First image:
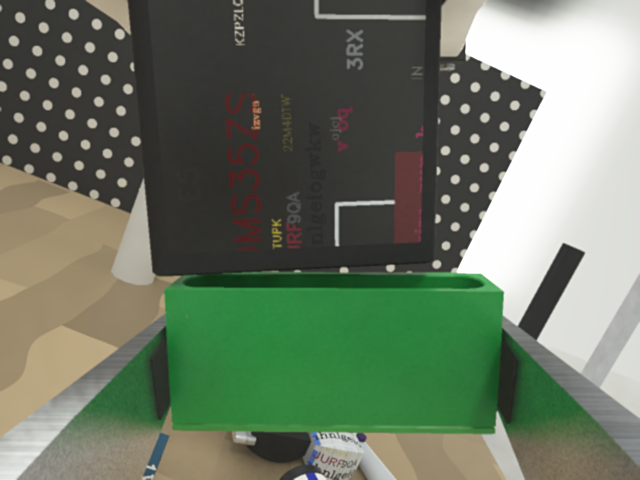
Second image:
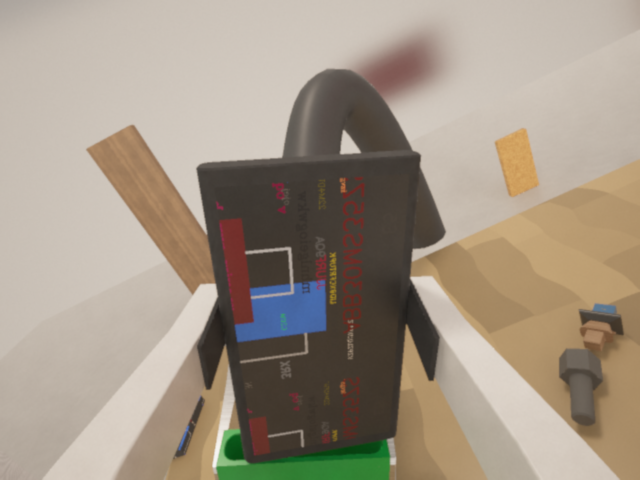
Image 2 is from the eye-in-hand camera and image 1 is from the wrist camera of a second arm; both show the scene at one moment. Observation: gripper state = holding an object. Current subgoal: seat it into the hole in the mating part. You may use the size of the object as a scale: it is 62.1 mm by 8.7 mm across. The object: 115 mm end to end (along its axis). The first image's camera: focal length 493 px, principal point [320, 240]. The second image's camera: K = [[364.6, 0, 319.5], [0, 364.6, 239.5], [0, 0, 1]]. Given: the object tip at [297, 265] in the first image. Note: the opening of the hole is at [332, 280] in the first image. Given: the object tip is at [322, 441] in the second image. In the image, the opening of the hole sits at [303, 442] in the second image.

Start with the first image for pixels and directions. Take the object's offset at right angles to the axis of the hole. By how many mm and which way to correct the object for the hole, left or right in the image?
7.7 mm right

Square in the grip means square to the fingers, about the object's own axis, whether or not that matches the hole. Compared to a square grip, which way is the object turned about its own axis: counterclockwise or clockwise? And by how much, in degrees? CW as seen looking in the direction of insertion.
counterclockwise, 8°

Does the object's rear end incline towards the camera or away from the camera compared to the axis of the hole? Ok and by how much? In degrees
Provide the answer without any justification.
towards, 2°

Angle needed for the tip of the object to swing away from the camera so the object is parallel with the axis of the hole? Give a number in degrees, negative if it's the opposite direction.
-2

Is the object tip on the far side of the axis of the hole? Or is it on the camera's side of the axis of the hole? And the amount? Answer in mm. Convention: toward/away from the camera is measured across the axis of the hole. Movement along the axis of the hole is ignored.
far side, 2.3 mm

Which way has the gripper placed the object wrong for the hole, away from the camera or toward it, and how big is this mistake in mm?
Away from the camera, 2.3 mm.

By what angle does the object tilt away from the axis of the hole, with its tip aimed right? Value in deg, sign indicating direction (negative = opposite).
1

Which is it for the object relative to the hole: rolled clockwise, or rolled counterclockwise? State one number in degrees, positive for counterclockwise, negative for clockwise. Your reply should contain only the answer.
8
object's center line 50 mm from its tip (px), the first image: [290, 25]
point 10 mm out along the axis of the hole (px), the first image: [332, 235]
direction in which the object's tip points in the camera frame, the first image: [0.02, 0.98, 0.20]
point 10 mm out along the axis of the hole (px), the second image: [301, 426]
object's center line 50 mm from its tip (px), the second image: [318, 344]
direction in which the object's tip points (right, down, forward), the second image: [0.03, 0.91, 0.41]
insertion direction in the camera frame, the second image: [0.04, 0.90, 0.44]
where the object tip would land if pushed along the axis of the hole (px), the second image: [322, 446]
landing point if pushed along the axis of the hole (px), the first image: [297, 278]
